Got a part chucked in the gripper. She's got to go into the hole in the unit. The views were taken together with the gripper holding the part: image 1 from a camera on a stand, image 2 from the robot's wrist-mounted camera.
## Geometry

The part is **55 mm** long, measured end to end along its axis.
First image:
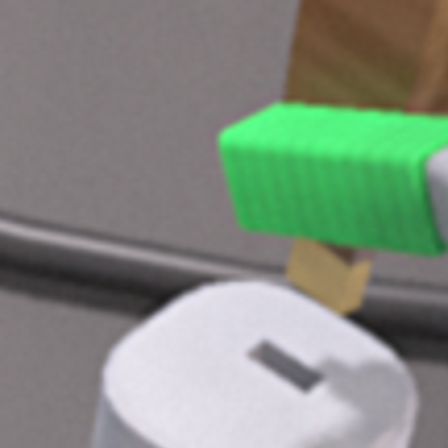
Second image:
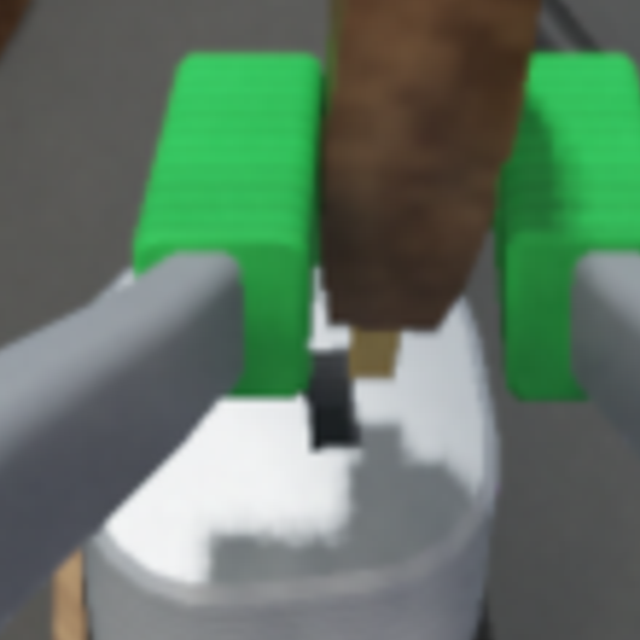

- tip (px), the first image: [321, 292]
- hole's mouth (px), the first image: [285, 366]
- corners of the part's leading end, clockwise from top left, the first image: [284, 277], [305, 267], [358, 307], [337, 318]
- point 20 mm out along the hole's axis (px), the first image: [322, 198]
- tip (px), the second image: [371, 333]
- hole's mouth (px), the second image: [329, 398]
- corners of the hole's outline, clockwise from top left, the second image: [297, 350], [349, 346], [362, 448], [309, 453]
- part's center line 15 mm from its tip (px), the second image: [395, 187]
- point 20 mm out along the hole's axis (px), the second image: [337, 213]
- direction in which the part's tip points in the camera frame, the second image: [-0.10, 0.74, 0.67]
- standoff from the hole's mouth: 8 mm
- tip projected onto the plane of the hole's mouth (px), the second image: [367, 405]
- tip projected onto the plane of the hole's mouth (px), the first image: [306, 359]
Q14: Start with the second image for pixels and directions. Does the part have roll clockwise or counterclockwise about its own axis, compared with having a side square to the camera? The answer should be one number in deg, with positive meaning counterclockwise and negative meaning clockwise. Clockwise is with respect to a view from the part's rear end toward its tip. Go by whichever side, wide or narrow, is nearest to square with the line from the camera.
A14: 7.5
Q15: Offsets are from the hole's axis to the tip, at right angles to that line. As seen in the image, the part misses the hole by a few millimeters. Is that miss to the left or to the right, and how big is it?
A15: To the right, 2 mm
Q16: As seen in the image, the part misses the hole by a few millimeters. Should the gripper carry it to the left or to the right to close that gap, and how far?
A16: To the left, 2 mm
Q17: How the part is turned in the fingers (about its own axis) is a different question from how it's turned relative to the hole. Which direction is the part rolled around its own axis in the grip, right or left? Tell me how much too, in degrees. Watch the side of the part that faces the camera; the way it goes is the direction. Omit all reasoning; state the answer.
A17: 0.0°
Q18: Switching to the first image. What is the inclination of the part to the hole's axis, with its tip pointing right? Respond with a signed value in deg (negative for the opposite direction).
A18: -1.9
